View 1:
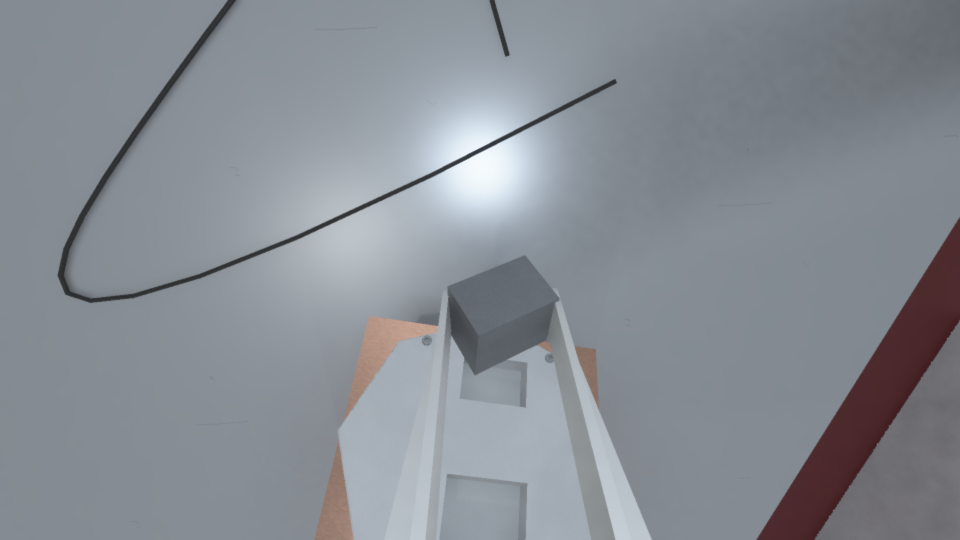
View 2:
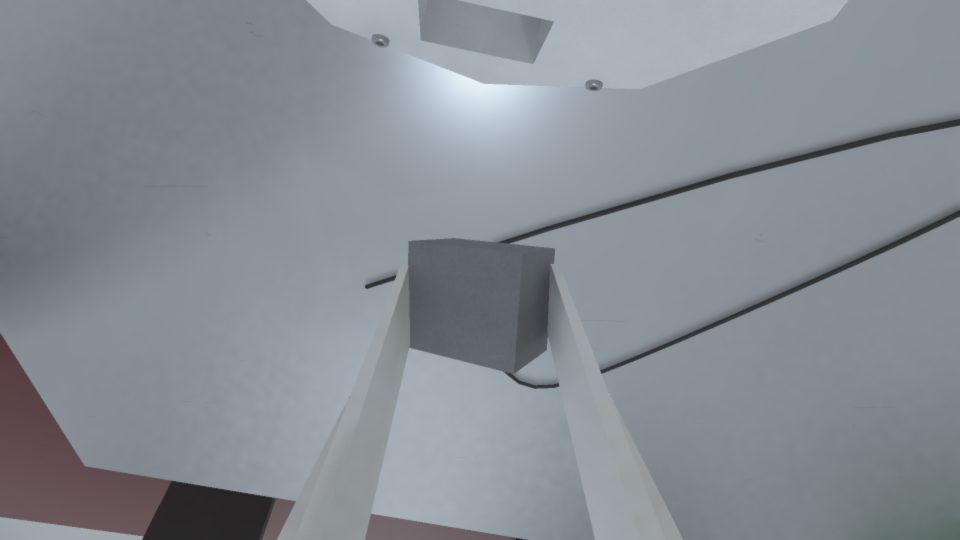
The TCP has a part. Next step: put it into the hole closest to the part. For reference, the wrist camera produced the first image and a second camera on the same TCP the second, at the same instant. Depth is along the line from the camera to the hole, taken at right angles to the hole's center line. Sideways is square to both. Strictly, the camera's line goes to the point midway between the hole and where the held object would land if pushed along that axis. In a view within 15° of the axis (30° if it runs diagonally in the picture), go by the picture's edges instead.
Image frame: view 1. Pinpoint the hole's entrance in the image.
x=494, y=380
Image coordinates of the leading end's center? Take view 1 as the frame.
x=496, y=335
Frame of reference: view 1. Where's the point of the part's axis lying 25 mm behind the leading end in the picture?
x=502, y=298
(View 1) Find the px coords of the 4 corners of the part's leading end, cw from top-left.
x=447, y=329, x=516, y=299, x=546, y=340, x=474, y=375
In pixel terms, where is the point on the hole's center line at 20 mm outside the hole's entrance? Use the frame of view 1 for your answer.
x=502, y=367
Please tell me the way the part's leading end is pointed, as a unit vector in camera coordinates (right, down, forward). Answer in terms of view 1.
[-0.05, 0.63, 0.77]
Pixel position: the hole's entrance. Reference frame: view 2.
x=481, y=31
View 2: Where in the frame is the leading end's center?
x=483, y=244
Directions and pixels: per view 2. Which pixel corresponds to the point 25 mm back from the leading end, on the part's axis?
x=477, y=335
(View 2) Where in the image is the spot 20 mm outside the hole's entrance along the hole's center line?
x=469, y=106
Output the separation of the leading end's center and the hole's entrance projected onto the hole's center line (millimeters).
55.2 mm
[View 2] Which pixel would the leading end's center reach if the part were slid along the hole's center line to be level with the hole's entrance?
x=516, y=39
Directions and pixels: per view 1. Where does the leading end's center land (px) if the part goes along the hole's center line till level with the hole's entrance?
x=476, y=377
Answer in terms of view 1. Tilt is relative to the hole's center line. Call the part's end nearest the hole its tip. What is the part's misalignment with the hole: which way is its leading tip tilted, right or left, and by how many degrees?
Right, 9 degrees
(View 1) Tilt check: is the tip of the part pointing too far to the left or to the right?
right
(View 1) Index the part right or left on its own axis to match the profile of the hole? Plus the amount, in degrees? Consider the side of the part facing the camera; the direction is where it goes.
left, 33 degrees
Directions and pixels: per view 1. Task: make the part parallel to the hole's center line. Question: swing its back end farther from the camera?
no
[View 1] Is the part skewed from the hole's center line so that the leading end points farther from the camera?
no
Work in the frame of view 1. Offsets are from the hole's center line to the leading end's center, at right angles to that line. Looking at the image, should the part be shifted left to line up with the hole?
No
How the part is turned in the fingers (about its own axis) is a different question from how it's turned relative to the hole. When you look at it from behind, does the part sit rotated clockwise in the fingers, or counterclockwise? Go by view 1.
counterclockwise
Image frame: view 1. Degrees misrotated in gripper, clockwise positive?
-29°
